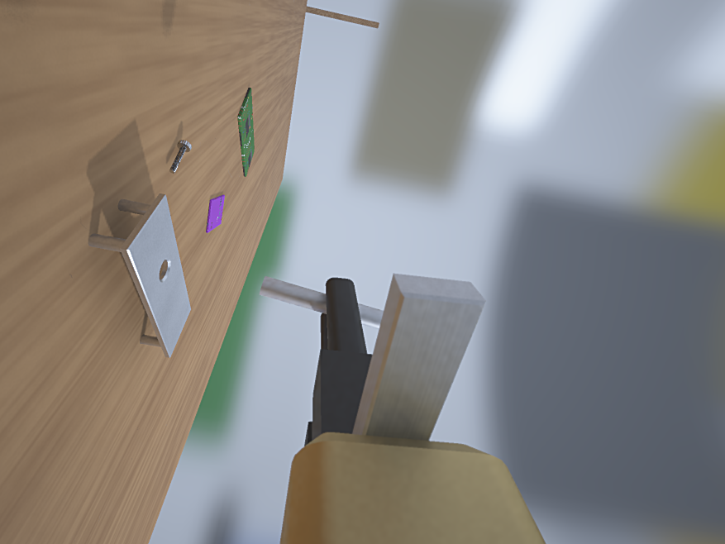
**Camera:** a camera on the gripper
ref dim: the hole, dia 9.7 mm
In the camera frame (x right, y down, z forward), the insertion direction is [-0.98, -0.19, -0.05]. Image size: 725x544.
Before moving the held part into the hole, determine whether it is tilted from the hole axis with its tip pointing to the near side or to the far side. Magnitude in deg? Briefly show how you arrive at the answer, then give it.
Tip at [262, 285]
50 mm back along its center line: [363, 314]
If it were straight, that would be at [366, 304]
The difference has a component of 0.7 px to the far side
At about 0.51 px/mm, that's 0.7 / 0.51 = 1.4 mm
Its back end leans asin(1.4 / 50) = 2° that way, so its tip points to the near side
Answer: 2° to the near side
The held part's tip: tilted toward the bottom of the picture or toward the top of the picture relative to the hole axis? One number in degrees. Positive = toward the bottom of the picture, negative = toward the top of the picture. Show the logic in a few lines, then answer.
Tip at [262, 285]
50 mm back along its center line: [363, 314]
If it were straight, that would be at [366, 304]
The difference has a component of 10.8 px toward the bottom of the picture
At about 2.14 px/mm, that's 10.8 / 2.14 = 5.0 mm
Its back end leans asin(5.0 / 50) = 6° that way, so its tip points toward the top of the picture
Answer: -6
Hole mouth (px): [165, 270]
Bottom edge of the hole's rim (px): [162, 280]
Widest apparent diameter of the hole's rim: 21 px
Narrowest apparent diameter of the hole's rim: 8 px
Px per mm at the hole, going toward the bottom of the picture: 2.2
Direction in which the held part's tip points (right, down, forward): [-0.96, -0.29, -0.06]
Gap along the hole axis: 45.4 mm
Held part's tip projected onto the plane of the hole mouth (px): [165, 267]
